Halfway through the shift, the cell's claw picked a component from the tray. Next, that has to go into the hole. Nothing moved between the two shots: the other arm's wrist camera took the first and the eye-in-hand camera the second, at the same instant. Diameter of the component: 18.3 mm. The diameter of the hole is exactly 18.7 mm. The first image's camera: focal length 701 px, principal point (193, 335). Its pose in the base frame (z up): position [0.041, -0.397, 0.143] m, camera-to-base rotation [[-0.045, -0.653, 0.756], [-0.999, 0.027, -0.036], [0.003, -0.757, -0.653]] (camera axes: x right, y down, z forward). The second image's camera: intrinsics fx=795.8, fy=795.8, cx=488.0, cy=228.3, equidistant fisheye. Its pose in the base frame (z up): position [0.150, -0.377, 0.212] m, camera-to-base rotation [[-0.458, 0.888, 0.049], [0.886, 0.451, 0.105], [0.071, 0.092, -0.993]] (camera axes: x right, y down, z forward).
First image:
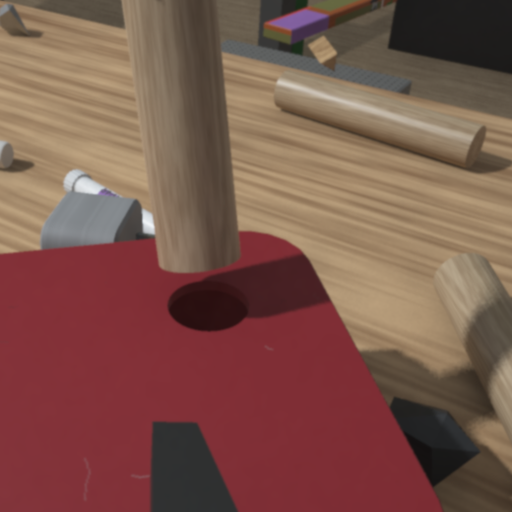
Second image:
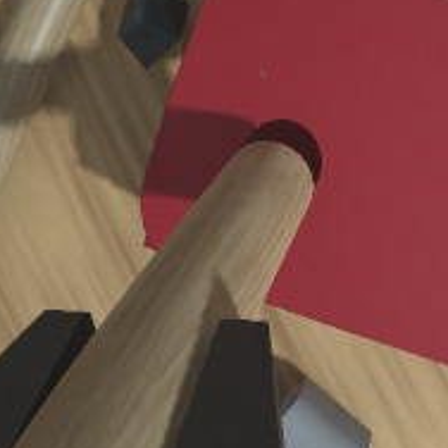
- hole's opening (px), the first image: (208, 305)
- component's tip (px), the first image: (199, 259)
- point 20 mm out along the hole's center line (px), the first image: (210, 229)
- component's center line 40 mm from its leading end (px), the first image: (177, 68)
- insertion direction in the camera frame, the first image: [0.00, 0.76, 0.65]
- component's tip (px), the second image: (269, 184)
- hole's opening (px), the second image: (278, 162)
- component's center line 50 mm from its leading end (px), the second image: (191, 308)
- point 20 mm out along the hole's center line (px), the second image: (258, 163)
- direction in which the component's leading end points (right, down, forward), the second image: [-0.02, -0.41, 0.91]
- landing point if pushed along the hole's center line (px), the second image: (278, 182)
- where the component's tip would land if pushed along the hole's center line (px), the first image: (199, 295)
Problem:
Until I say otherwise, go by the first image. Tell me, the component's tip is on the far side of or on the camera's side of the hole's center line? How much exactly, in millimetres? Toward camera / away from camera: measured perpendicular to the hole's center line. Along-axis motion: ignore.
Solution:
far side, 3.7 mm
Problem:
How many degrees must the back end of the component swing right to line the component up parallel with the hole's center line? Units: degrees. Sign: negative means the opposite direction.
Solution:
7
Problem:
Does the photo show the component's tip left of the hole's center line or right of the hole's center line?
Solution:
left
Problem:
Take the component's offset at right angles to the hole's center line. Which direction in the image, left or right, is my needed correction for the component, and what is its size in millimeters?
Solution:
Right, 2.1 mm
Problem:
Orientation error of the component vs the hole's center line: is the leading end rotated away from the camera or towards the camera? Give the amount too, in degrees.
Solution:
towards, 18°
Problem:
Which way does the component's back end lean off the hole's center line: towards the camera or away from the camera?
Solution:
away
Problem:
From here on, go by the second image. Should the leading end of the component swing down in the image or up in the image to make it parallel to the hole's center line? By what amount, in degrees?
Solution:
down, 19°
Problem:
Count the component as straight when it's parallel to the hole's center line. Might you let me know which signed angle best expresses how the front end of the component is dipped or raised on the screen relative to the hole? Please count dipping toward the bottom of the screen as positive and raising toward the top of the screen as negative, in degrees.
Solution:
-19°
